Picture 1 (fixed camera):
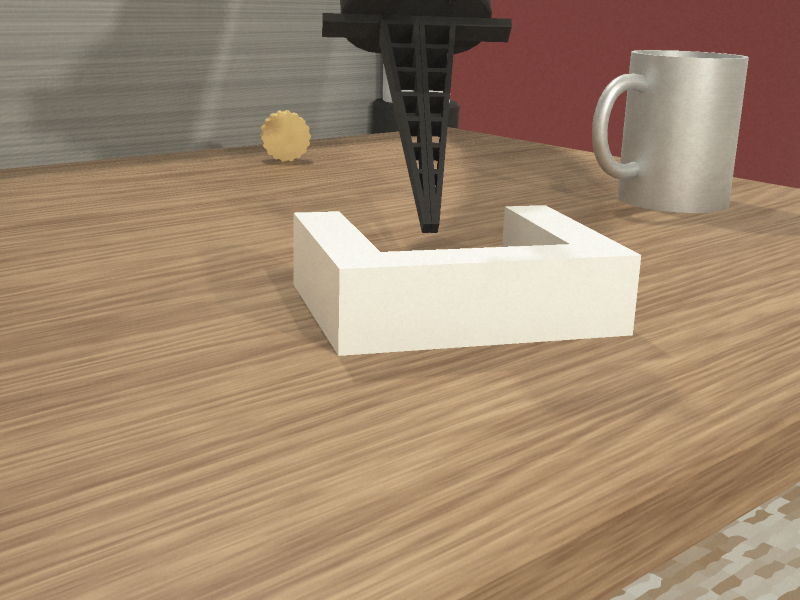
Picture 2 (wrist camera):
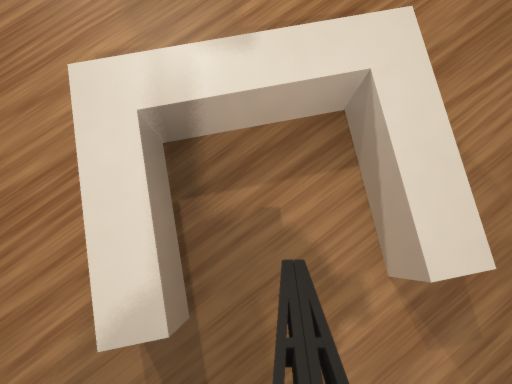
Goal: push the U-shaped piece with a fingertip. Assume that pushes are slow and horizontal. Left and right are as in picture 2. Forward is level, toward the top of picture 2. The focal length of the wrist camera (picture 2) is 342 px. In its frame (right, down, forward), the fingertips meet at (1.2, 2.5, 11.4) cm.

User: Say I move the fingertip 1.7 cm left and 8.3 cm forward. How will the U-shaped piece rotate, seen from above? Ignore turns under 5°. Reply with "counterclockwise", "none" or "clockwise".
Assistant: none

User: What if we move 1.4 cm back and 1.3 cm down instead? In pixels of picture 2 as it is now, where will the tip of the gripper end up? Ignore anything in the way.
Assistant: (289, 306)
